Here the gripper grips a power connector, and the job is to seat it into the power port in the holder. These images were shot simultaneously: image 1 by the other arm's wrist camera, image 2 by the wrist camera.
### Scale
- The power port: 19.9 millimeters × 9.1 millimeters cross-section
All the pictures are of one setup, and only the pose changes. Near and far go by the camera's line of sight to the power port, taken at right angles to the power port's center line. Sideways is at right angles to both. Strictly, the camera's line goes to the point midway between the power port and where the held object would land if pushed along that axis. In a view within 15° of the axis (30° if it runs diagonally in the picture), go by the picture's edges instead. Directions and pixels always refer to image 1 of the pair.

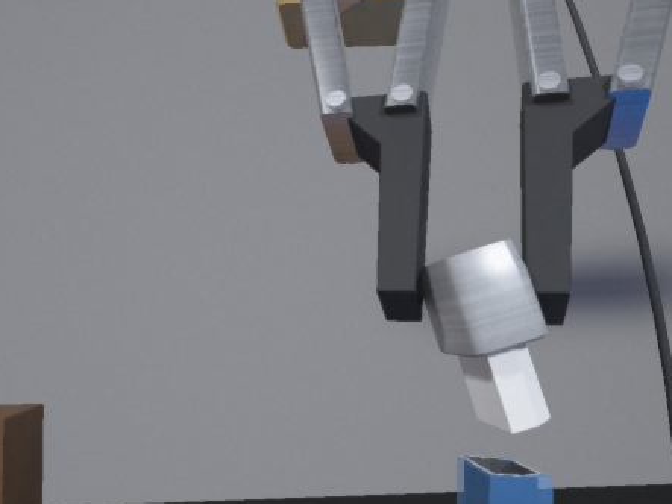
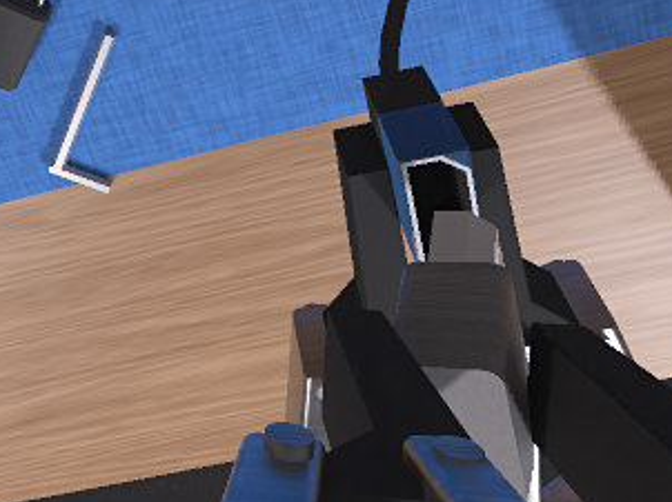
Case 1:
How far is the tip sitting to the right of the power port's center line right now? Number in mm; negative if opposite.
+3
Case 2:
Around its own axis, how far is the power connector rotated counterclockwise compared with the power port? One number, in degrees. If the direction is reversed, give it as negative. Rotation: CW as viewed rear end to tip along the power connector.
+1
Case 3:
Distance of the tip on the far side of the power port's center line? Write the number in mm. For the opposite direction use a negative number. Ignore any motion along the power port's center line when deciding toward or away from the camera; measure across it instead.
-2
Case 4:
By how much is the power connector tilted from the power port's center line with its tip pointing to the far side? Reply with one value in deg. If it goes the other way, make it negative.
+8
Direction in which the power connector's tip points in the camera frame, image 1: [0.29, 0.95, -0.07]

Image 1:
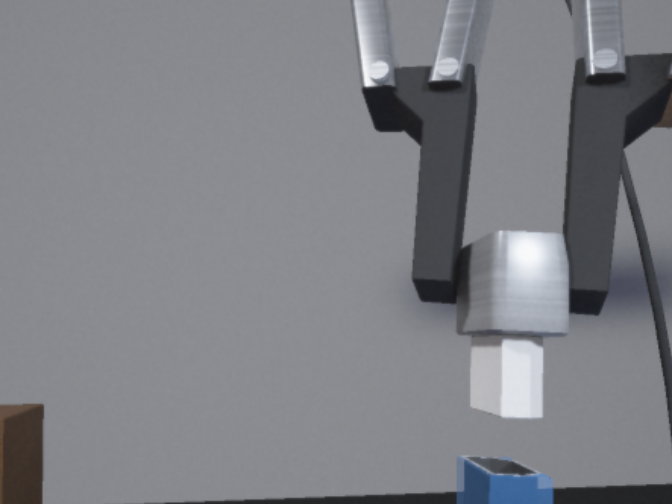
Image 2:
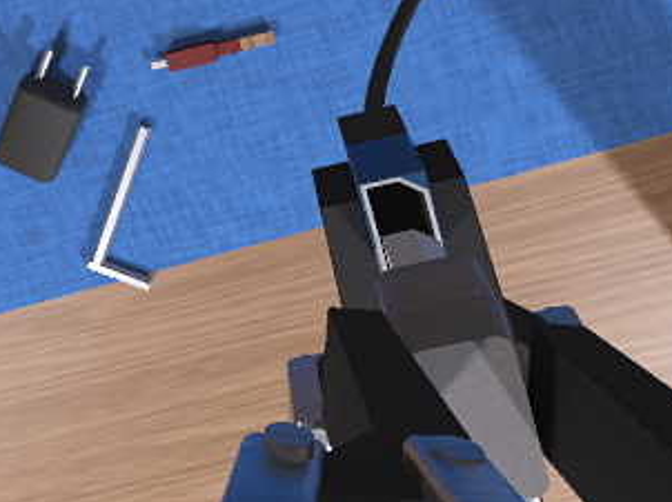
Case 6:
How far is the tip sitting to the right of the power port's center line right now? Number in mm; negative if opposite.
+1
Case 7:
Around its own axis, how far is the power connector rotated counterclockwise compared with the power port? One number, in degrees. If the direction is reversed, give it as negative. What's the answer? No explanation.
+1
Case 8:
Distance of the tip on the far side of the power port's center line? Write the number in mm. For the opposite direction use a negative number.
-3
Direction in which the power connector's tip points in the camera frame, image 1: [-0.05, 0.99, -0.10]

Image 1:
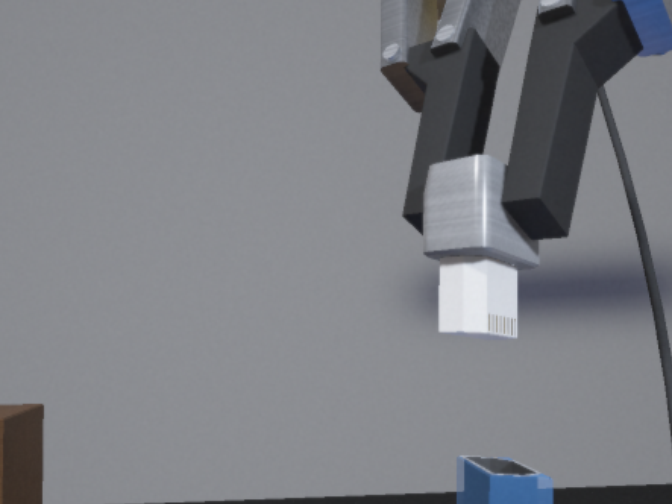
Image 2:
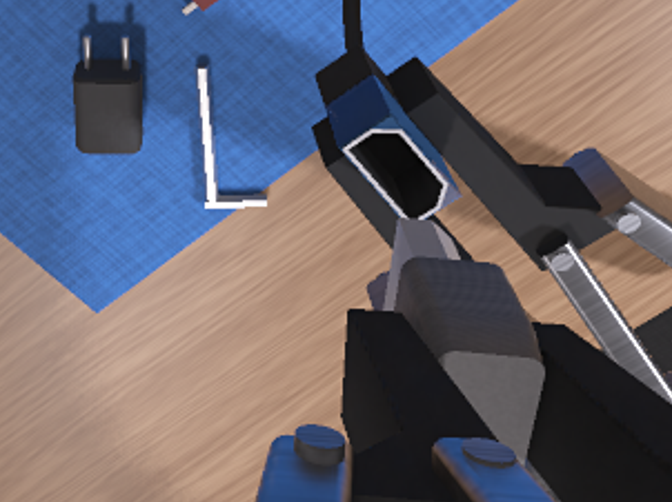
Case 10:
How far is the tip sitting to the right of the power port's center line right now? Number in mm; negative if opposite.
-4
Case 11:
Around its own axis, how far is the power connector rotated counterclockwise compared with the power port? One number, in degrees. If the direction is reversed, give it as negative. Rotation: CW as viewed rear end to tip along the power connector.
-43
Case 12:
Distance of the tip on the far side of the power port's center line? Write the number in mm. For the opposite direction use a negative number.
-1
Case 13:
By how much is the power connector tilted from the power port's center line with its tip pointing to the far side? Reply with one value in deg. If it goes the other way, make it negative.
-2
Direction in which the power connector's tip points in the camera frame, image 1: [-0.05, 0.99, -0.14]

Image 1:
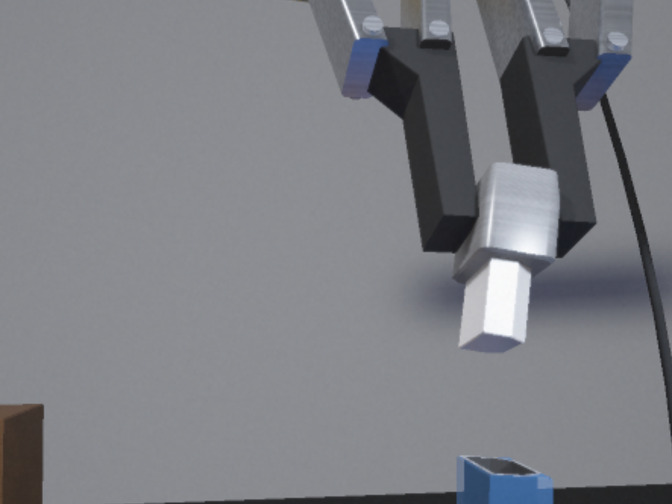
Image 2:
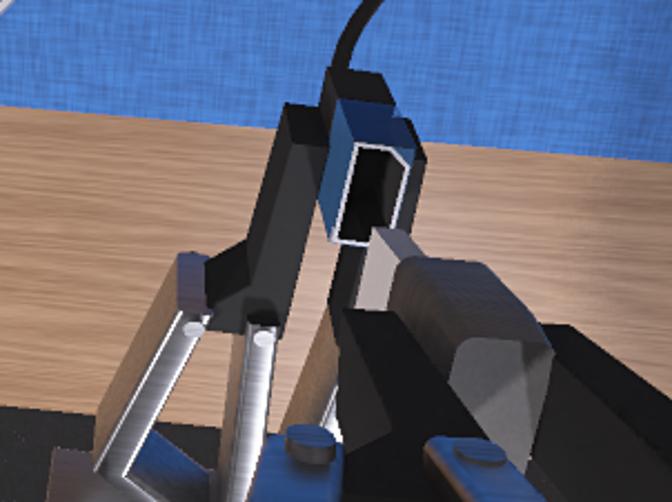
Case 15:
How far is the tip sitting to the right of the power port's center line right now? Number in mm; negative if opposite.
-2
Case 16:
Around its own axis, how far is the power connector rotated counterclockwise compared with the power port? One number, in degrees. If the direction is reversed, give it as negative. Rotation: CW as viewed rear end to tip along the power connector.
-2
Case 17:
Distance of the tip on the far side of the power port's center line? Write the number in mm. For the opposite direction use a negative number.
-2
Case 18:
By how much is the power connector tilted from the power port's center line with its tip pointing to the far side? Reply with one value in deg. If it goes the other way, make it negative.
-11
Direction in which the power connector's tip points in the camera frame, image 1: [-0.19, 0.95, -0.25]
